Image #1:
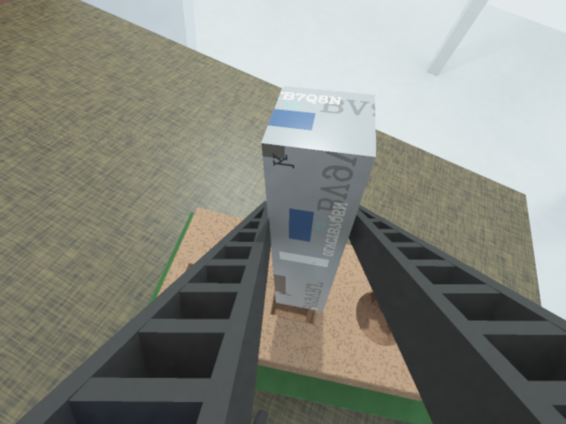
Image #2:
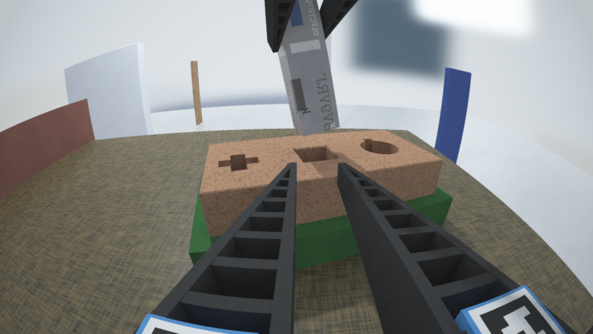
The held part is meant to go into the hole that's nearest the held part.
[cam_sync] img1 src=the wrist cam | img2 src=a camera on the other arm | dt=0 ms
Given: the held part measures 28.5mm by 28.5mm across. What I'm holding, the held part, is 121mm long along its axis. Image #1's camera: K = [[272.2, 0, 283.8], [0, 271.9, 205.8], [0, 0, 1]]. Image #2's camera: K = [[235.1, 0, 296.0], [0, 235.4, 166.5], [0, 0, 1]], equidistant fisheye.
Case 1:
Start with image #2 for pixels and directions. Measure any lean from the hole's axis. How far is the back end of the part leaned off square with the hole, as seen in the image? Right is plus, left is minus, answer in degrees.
-11°
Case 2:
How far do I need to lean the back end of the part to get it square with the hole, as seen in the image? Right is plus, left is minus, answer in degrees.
11°
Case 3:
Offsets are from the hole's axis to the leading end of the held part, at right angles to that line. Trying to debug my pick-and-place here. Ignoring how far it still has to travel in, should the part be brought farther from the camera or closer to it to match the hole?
Closer
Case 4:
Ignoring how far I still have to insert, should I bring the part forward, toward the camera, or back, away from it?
I should bring it forward.
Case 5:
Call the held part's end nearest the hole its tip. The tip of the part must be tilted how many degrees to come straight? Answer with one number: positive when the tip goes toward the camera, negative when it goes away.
+2°
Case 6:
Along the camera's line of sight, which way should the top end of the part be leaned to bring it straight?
Away from the camera
